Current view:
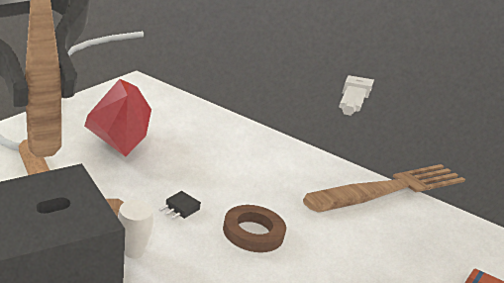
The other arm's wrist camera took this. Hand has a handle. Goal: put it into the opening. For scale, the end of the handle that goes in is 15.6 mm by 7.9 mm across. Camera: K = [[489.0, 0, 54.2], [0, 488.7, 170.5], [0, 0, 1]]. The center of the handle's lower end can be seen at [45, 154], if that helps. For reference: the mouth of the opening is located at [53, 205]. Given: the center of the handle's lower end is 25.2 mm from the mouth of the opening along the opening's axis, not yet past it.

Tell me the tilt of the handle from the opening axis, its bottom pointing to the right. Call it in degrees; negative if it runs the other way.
-2
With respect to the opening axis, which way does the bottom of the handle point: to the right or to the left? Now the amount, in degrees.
Left, 2°
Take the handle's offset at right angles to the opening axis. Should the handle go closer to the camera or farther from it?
Closer
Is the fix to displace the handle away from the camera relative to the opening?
No
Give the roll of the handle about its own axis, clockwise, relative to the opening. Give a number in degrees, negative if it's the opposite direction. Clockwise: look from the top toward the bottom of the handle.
3
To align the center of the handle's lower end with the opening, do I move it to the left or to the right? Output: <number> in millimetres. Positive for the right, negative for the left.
1.9
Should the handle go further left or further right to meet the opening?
right
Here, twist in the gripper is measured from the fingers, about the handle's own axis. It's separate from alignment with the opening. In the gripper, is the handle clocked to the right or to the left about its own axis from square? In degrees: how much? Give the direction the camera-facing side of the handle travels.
Left, 3°
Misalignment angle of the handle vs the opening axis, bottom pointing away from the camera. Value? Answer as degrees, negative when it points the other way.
-1
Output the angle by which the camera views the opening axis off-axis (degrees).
51°
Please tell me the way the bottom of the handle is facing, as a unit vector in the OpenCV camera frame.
[0.01, 0.83, 0.56]
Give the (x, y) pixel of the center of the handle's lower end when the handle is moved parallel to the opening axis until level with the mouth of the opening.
[48, 197]
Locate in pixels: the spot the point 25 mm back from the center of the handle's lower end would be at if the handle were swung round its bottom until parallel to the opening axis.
[41, 105]
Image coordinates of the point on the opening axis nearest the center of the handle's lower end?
[49, 161]
